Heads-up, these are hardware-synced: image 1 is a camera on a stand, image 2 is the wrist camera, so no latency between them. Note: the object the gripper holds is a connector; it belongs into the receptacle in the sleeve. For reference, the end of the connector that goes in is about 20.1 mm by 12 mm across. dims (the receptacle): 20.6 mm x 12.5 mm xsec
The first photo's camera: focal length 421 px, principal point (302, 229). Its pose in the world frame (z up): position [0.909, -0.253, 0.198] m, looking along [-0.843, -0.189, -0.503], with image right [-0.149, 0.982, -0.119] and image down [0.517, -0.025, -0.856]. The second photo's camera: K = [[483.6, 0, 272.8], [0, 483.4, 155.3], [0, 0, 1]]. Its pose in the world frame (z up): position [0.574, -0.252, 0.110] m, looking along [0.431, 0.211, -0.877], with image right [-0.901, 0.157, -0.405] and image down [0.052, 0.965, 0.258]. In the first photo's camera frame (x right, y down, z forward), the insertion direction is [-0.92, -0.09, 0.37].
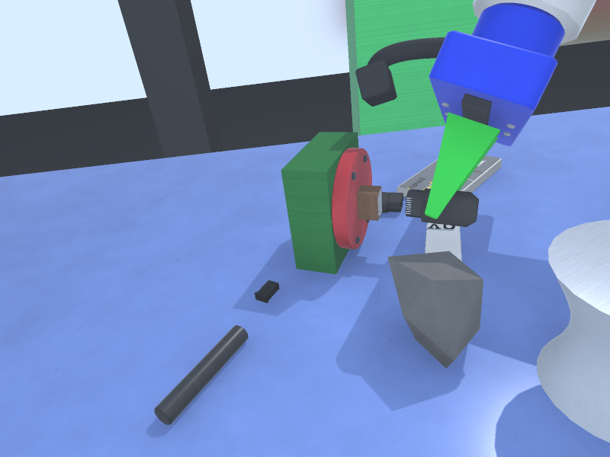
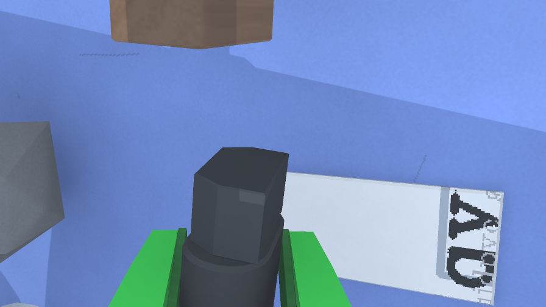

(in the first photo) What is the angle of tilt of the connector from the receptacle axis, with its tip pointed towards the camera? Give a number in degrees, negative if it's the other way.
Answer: -3
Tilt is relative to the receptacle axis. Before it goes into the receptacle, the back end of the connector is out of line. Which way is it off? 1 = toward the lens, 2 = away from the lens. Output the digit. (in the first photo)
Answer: 1
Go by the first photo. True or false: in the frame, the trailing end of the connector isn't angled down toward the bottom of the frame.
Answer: False
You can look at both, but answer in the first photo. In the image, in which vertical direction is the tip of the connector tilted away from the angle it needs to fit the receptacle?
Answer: Up
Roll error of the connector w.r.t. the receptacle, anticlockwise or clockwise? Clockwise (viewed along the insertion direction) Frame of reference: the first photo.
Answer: Clockwise
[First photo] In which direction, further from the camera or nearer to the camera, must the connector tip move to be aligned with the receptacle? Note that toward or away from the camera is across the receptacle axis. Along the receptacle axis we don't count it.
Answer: Nearer
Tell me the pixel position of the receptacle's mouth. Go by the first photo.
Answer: (379, 203)
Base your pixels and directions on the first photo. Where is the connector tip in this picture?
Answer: (407, 203)
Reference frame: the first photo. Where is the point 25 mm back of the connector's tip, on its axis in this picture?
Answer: (441, 206)
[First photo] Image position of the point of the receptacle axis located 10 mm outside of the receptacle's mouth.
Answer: (392, 204)
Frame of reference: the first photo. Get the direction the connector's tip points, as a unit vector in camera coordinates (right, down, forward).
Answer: [-0.90, -0.13, 0.42]
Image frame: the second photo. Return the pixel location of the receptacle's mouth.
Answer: (199, 41)
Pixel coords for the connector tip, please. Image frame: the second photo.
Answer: (243, 164)
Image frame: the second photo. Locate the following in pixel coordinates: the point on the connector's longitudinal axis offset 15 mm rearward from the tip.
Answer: (236, 244)
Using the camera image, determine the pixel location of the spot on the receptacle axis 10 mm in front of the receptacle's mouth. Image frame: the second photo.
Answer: (199, 104)
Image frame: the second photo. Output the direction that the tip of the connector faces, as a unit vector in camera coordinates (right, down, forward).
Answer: [0.11, -0.94, -0.33]
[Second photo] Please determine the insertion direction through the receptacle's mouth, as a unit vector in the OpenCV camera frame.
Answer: [0.05, -0.95, -0.30]
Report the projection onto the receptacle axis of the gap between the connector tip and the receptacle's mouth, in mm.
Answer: 20
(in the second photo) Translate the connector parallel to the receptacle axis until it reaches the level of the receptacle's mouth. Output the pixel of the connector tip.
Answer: (247, 43)
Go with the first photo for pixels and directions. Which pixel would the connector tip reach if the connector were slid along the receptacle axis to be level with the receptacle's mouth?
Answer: (381, 201)
